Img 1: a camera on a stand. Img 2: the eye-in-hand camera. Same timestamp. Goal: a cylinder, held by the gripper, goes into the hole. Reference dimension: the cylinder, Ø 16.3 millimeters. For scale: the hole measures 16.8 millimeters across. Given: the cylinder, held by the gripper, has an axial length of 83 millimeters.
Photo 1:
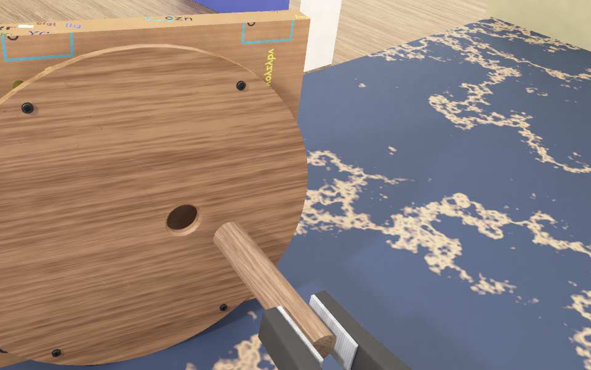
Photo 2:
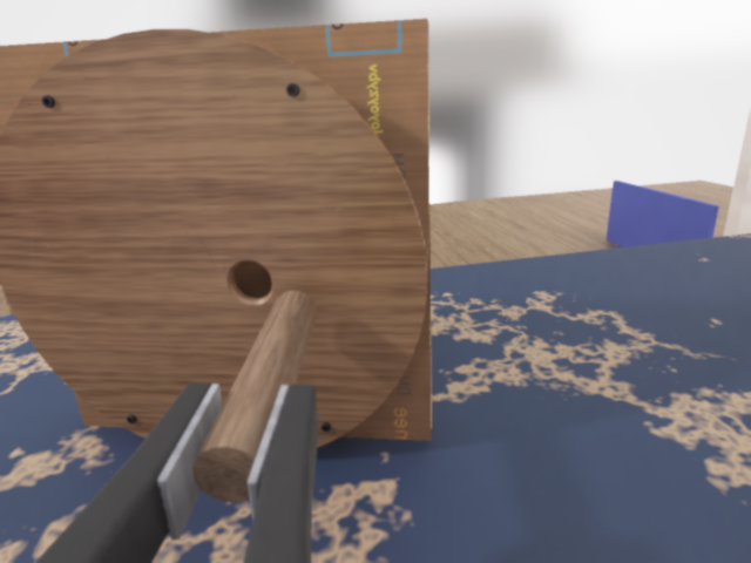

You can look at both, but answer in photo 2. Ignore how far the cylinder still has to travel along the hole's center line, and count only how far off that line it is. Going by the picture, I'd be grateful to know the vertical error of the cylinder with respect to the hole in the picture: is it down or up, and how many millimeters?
Down, 7 mm

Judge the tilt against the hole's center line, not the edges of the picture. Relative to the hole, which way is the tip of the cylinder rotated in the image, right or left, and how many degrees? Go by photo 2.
Left, 5 degrees

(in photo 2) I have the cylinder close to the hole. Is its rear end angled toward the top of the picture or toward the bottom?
Bottom

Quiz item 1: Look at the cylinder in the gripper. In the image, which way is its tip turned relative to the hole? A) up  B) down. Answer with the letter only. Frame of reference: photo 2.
A

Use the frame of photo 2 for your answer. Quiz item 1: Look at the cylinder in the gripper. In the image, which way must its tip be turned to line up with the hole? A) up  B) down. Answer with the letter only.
B

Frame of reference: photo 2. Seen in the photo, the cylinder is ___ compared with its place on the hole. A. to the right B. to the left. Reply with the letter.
A

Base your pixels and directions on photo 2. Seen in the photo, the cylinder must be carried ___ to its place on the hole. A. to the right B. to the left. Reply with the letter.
B

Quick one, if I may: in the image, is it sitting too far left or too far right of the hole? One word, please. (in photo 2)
right
